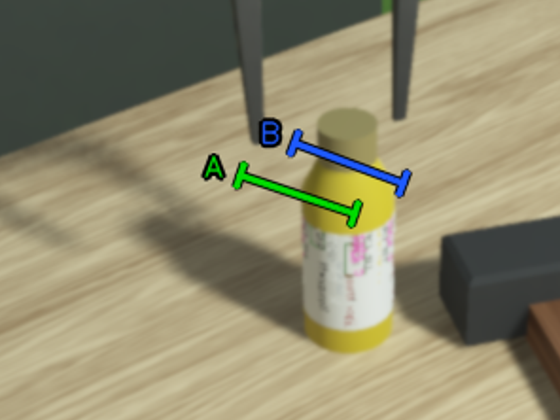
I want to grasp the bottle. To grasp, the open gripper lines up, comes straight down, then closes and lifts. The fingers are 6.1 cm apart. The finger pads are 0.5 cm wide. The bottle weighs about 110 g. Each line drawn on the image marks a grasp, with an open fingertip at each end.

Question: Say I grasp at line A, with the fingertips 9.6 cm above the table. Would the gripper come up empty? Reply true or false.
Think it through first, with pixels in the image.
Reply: Open fingertips: (240, 175) and (354, 213)
Way in: clear.
Between the pads: nothing. They close 1.4 cm to the side of it.
Answer: true
